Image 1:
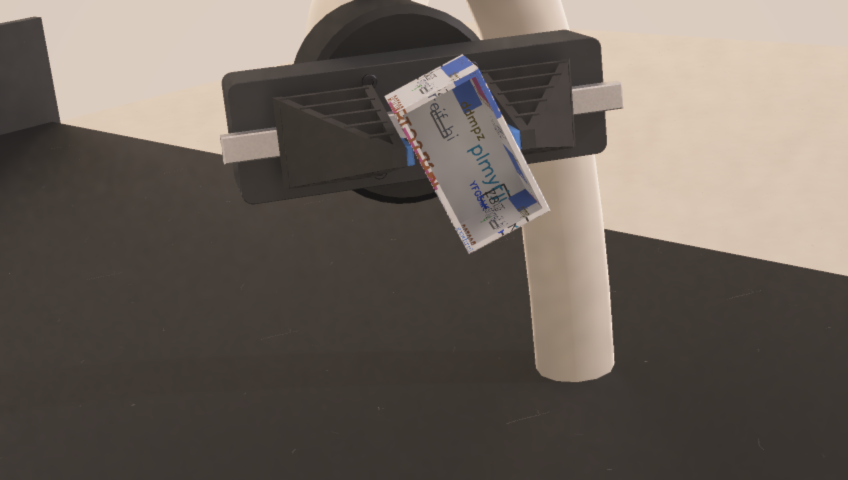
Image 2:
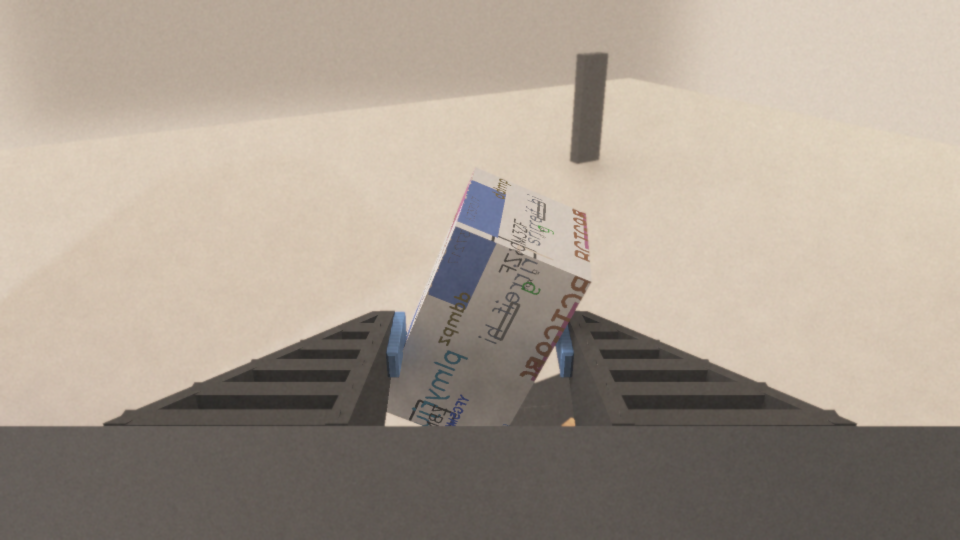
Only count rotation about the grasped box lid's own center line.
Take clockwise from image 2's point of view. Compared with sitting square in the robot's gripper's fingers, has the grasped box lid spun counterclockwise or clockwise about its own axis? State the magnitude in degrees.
Clockwise, 22°
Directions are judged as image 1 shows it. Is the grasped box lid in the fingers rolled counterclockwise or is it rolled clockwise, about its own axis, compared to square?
Counterclockwise
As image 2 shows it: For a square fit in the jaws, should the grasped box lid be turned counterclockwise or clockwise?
Counterclockwise
